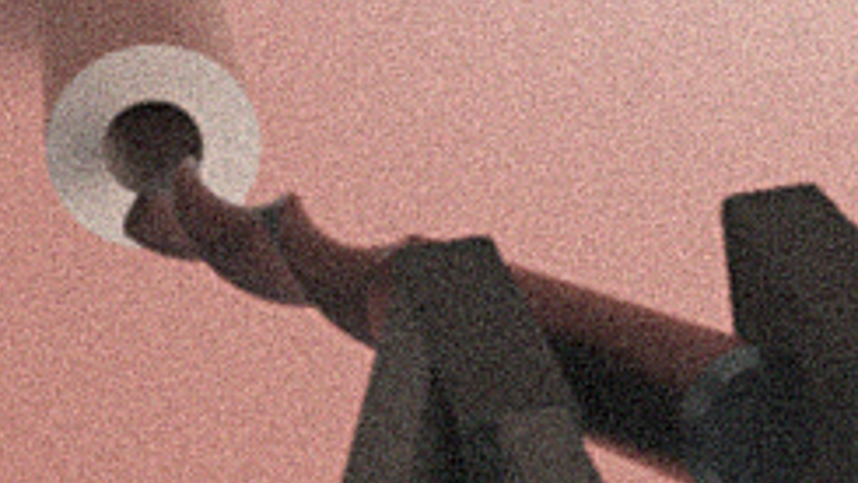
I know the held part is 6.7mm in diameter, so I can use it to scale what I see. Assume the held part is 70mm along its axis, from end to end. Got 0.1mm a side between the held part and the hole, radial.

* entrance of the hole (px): (152, 148)
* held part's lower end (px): (160, 200)
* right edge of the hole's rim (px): (203, 140)
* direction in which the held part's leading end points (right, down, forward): [-0.30, -0.07, 0.95]
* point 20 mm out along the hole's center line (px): (170, 257)
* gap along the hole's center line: 7.3 mm
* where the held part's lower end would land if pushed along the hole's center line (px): (154, 163)
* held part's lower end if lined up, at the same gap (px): (158, 185)
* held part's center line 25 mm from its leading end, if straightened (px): (185, 355)
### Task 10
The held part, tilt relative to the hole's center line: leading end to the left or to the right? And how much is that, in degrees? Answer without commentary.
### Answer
left, 19 degrees
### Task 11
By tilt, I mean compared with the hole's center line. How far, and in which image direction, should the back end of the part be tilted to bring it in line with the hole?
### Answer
19° to the left
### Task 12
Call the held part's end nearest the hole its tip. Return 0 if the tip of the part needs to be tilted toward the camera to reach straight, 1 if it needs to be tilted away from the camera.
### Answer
0
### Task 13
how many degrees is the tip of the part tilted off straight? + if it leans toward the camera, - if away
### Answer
-9°
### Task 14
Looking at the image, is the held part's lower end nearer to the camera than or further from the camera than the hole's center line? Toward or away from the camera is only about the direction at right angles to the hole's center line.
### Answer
further
